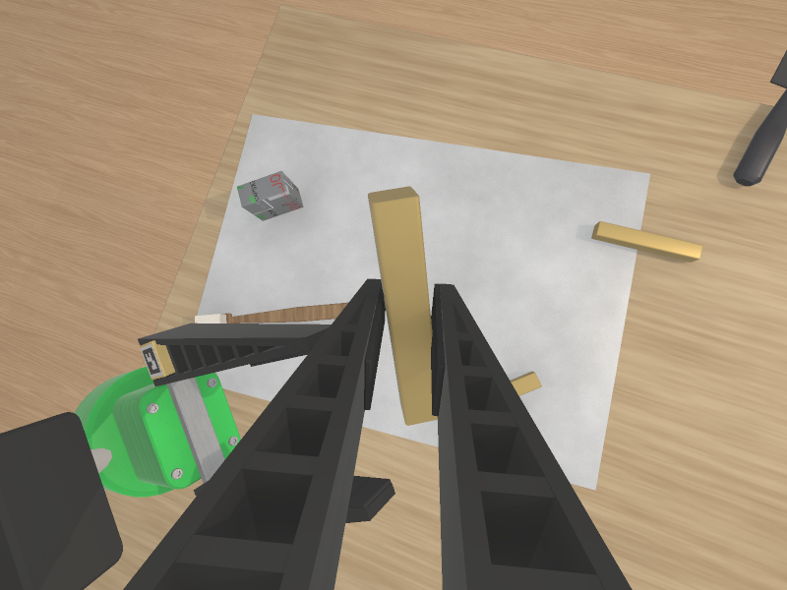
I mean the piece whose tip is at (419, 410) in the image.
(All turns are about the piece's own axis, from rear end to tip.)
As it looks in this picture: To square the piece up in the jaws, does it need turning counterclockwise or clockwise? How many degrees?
Clockwise, 12.6 degrees
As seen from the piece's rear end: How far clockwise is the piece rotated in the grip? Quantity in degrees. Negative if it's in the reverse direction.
-12.6
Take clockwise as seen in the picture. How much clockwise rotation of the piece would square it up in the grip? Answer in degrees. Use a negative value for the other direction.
12.6
